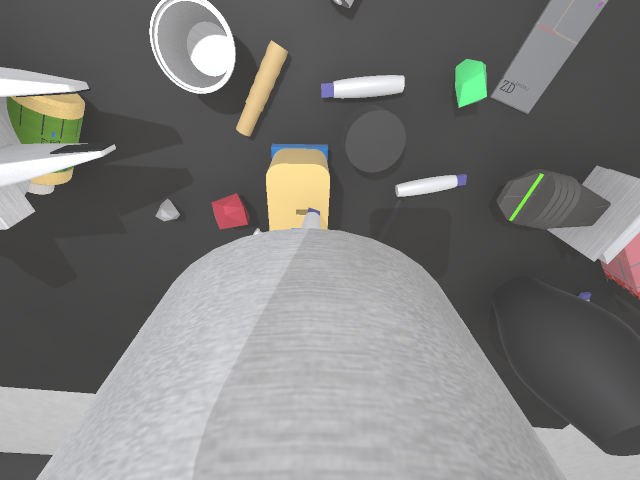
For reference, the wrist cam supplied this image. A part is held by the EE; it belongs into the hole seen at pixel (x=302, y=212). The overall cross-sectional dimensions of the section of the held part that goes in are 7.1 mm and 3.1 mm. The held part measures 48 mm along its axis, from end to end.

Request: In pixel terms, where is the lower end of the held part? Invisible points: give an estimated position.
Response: (313, 211)

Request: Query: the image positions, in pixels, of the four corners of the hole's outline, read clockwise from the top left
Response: (296, 209), (309, 209), (309, 215), (296, 214)

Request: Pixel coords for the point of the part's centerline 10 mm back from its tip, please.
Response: (312, 220)

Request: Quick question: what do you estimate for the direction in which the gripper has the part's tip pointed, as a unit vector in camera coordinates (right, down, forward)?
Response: [0.09, -0.61, 0.79]

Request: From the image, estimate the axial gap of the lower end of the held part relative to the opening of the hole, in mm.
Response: 1

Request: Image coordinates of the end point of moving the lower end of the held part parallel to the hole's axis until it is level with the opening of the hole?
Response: (313, 210)

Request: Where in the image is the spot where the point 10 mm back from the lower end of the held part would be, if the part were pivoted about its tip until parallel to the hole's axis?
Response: (313, 219)

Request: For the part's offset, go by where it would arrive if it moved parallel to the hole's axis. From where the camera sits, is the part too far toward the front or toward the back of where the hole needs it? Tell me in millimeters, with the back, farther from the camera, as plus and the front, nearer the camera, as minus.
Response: -1 mm

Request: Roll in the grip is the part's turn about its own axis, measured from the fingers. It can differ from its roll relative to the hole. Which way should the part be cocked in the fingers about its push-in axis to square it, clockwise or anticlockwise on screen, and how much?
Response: anticlockwise, 17.7°

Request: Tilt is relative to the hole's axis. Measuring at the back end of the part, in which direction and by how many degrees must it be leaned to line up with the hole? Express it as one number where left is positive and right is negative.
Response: -5.7°

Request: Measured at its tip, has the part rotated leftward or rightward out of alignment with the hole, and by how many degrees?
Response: Rightward, 5.7°

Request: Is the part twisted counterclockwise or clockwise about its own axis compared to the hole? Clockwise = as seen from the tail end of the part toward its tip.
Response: Clockwise

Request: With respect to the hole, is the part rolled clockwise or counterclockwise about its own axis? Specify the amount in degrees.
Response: 18.0 degrees clockwise

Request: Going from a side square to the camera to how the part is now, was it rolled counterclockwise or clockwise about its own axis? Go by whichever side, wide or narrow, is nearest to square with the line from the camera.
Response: Clockwise
